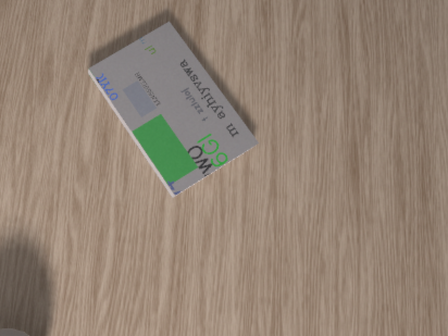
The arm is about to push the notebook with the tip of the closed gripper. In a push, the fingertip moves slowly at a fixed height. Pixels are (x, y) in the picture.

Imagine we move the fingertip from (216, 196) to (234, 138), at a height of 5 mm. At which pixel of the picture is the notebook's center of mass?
(170, 107)

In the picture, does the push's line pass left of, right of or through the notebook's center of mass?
Right of it

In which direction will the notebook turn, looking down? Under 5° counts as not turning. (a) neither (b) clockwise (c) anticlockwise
c
